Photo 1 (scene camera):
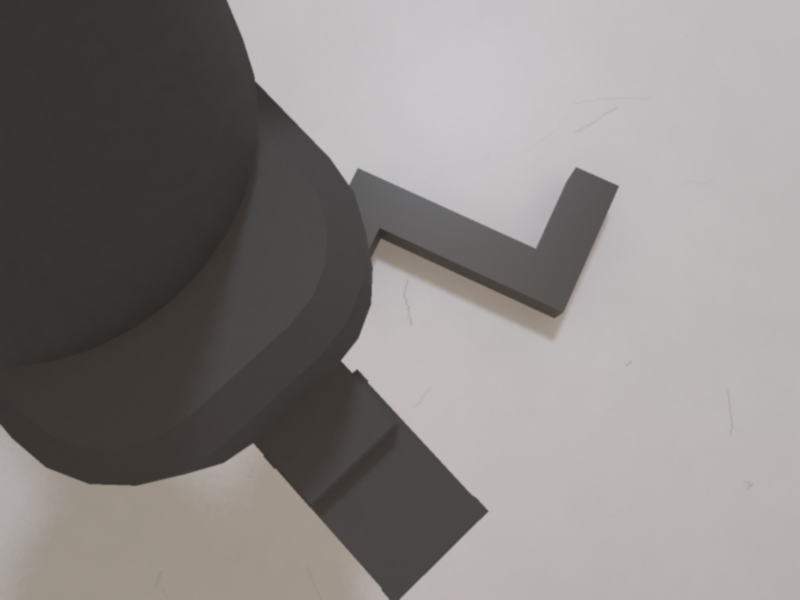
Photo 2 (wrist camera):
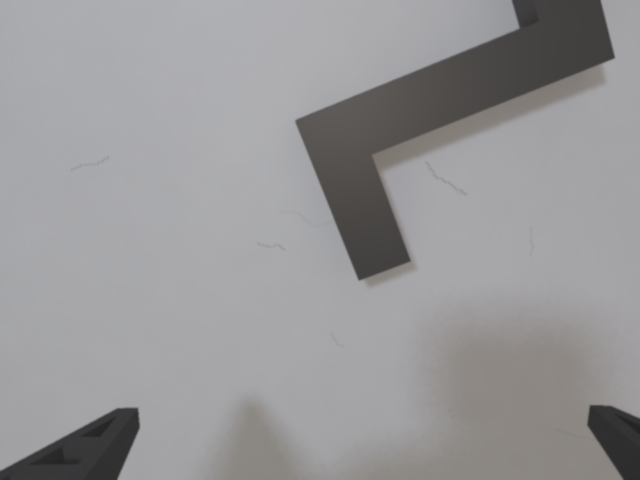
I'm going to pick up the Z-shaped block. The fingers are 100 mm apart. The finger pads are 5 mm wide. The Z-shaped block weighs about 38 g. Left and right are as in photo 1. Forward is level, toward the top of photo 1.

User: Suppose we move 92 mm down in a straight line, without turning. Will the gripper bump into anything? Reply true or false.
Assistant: true
